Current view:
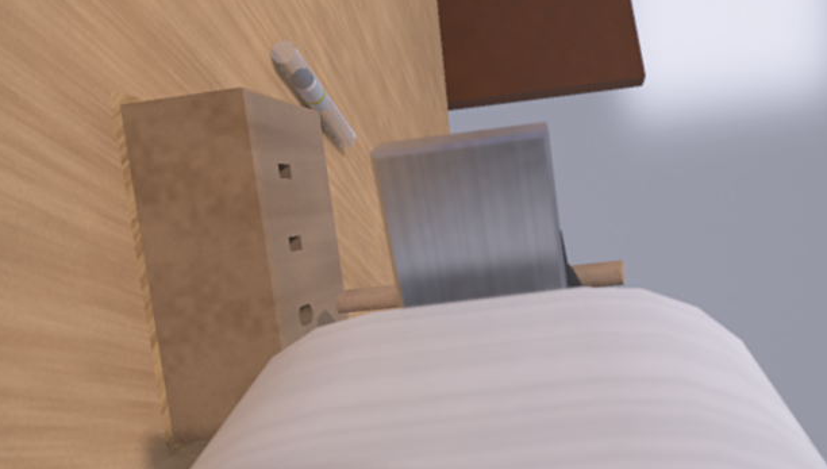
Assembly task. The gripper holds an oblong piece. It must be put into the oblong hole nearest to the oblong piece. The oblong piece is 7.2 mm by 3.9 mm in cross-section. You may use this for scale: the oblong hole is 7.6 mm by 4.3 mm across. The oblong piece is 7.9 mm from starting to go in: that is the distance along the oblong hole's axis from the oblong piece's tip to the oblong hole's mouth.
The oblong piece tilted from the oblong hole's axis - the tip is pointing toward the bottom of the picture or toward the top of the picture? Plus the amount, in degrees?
up, 1°
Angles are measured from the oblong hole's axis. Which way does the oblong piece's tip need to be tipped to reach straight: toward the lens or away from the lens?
Toward the lens, by 8°.
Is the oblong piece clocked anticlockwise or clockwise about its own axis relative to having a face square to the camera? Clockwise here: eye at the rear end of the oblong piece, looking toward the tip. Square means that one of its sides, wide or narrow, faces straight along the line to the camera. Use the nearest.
anticlockwise
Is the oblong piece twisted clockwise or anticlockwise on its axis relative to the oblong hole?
anticlockwise
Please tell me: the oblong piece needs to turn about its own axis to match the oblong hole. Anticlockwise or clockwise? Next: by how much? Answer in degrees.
clockwise, 14°
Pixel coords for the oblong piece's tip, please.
x=342, y=301
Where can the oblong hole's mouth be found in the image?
x=306, y=314
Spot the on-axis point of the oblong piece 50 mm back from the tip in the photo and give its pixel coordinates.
x=563, y=278
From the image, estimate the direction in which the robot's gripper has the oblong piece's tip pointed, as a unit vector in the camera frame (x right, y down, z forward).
[-0.97, 0.11, 0.22]
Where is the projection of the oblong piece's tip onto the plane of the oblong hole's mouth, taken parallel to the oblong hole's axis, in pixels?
x=308, y=305
